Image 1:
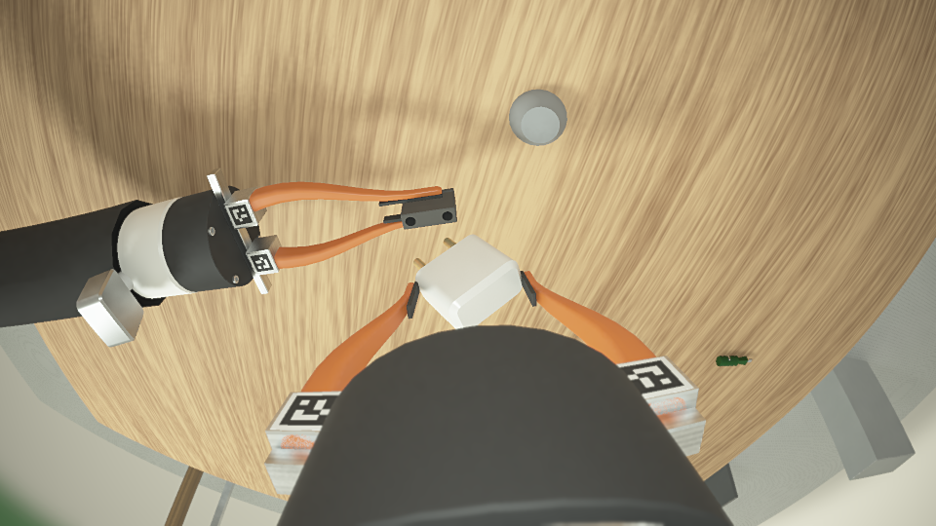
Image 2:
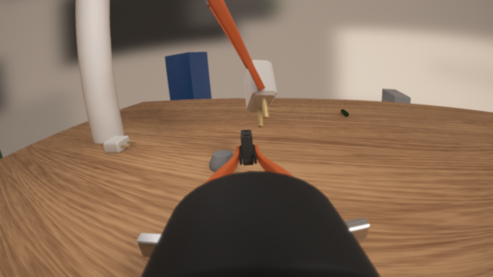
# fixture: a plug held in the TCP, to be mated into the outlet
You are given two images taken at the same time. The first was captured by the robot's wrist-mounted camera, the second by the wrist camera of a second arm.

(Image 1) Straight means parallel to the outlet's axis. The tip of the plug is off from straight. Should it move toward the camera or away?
toward
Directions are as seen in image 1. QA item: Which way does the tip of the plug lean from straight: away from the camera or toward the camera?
The tip leans 8.1° away from the camera.
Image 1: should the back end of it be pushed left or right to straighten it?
left
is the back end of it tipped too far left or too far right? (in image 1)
right
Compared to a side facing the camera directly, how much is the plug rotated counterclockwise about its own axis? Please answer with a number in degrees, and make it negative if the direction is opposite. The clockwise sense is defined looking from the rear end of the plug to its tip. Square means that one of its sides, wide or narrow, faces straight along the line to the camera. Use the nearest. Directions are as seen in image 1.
-20.5
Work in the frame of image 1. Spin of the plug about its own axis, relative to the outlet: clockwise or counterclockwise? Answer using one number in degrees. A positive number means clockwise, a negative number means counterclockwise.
-10.9
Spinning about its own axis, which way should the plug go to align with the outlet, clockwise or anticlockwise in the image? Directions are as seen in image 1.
It should go clockwise.
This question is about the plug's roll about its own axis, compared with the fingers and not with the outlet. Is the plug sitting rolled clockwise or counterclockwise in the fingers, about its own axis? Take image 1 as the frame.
counterclockwise
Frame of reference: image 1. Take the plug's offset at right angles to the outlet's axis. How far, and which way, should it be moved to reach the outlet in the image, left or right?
1.8 mm left
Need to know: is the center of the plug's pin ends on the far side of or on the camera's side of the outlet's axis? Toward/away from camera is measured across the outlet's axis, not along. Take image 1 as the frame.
far side
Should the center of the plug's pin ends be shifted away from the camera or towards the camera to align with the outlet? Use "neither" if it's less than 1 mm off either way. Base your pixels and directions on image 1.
towards
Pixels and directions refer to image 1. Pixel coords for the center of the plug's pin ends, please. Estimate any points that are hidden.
[431, 251]
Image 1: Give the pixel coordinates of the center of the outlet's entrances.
[428, 218]
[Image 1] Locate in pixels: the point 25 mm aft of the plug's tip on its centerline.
[457, 272]
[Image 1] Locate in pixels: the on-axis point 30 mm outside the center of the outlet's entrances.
[427, 252]
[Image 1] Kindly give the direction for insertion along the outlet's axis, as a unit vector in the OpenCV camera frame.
[-0.05, -0.59, 0.81]
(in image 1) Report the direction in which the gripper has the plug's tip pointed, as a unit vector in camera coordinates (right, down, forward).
[-0.55, -0.42, 0.73]
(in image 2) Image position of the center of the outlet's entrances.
[246, 132]
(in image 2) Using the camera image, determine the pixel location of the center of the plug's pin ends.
[263, 122]
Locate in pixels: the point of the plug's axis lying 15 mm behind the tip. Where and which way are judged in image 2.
[261, 106]
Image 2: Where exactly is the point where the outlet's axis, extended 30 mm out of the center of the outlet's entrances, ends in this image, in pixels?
[243, 96]
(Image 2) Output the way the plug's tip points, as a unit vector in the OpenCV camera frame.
[0.09, 0.94, -0.32]
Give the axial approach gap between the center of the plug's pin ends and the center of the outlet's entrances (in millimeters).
7.5
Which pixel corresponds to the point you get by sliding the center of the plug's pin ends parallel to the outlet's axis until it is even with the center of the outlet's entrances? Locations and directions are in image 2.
[264, 131]
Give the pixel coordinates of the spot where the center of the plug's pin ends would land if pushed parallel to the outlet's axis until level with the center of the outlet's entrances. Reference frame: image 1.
[431, 243]
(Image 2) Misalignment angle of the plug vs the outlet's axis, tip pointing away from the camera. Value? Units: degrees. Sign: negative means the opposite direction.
-30.7
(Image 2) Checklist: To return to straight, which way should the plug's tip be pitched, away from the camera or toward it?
The tip should be pitched 30.7° away from the camera.
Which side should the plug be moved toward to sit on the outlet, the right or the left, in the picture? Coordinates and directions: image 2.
left
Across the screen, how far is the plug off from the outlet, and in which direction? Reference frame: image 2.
14.8 mm to the right
